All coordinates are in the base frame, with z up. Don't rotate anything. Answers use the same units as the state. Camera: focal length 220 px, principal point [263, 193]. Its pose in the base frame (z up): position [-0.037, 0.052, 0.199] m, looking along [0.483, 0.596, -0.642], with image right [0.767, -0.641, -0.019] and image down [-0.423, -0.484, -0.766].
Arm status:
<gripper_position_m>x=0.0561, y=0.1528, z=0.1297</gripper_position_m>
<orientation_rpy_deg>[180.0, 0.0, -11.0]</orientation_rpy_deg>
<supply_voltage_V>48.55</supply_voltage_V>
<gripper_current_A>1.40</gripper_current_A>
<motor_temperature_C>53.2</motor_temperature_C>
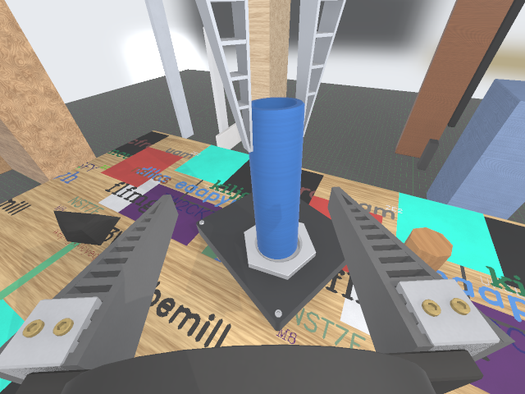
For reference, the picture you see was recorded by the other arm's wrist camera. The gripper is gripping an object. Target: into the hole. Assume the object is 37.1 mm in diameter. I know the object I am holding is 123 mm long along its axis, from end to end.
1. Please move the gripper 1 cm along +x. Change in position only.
x=0.0100, y=0.0000, z=0.0000
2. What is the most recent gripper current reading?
1.40 A
